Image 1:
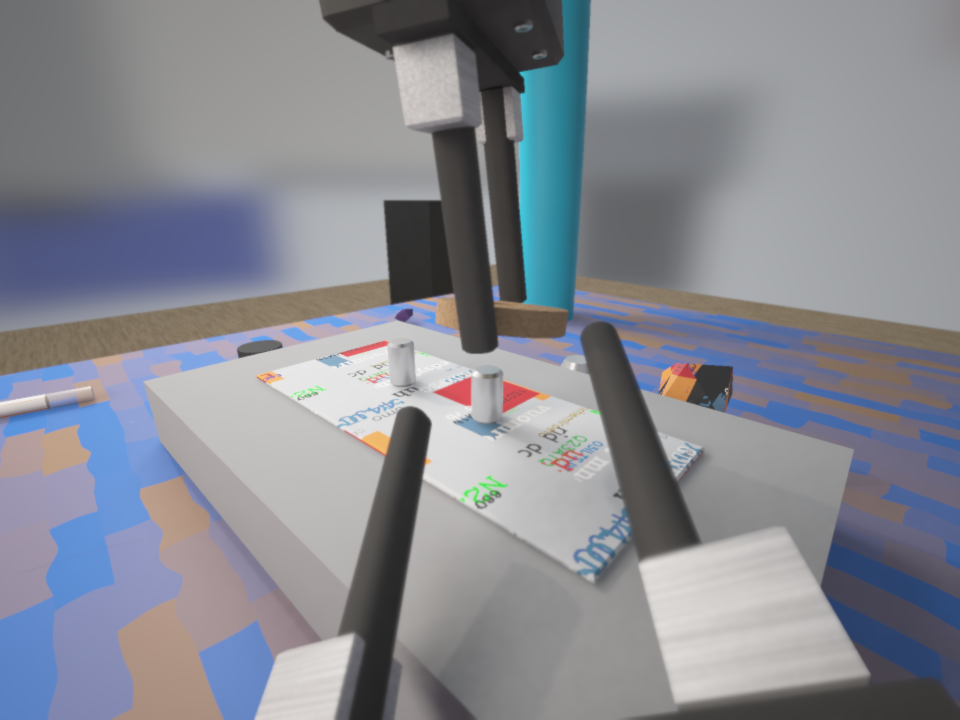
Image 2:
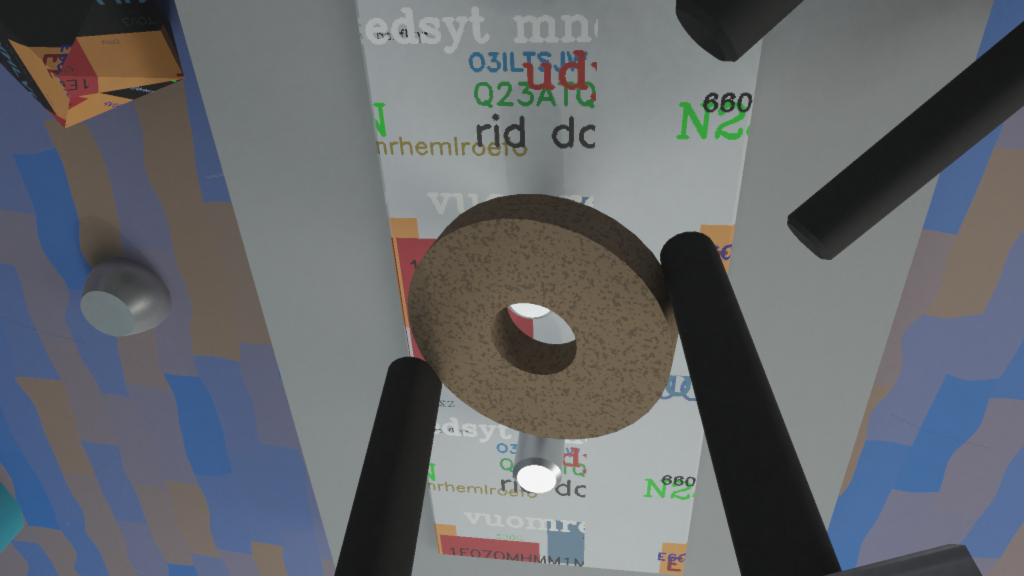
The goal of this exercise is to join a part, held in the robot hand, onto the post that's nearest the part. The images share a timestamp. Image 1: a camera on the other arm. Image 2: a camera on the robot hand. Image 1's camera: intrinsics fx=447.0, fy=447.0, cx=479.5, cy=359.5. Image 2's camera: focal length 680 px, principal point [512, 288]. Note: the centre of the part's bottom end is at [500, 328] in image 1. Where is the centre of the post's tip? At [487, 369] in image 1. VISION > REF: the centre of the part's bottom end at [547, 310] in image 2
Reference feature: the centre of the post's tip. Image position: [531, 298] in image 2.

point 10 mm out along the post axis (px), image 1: [487, 347]
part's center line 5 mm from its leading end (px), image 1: [501, 315]
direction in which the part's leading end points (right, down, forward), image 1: [-0.10, 0.98, 0.18]
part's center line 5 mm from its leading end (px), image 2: [539, 325]
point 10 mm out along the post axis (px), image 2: [526, 322]
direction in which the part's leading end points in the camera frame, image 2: [0.31, -0.55, 0.77]
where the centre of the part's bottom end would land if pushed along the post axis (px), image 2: [555, 255]
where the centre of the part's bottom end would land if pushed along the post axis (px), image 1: [499, 380]
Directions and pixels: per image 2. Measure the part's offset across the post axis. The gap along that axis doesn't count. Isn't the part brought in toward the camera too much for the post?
Yes
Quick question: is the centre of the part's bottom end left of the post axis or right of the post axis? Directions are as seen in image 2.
right
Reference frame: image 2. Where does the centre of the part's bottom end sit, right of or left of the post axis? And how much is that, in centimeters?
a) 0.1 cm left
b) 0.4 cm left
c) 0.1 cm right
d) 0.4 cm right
d
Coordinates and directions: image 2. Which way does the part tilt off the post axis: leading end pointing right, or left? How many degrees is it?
10° right
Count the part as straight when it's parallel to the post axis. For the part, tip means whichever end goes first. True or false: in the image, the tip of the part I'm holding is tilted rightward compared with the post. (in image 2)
True
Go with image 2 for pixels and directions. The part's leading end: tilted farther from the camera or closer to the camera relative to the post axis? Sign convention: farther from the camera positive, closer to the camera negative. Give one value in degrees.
-4
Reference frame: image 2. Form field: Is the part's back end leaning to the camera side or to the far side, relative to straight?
The back end leans 4° to the far side.
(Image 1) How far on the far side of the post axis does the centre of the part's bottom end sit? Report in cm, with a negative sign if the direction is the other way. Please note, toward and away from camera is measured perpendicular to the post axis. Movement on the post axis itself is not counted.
-1.2
